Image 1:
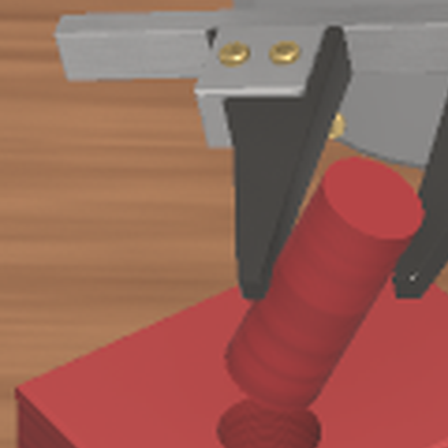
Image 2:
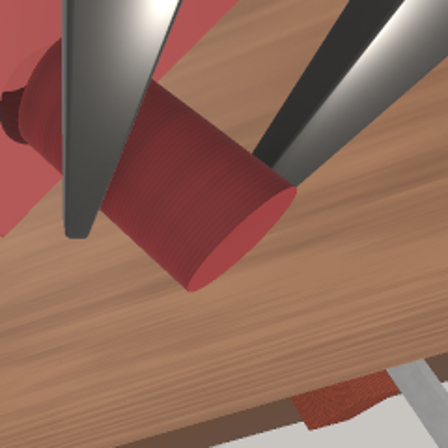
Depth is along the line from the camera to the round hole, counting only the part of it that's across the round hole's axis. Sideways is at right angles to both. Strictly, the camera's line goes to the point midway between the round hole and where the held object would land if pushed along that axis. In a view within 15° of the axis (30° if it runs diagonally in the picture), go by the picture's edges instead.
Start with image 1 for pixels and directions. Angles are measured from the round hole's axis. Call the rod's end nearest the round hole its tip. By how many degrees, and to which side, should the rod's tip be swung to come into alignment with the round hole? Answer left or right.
20.4 degrees, right

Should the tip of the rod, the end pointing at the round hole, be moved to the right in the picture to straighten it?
Yes

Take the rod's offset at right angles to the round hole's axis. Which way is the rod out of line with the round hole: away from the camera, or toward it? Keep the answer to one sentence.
It is out of line away from the camera.

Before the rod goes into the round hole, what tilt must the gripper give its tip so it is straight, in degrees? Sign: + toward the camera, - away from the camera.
+4.3°

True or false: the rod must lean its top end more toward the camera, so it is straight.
False

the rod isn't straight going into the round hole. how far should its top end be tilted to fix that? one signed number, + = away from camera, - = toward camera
+4.3°
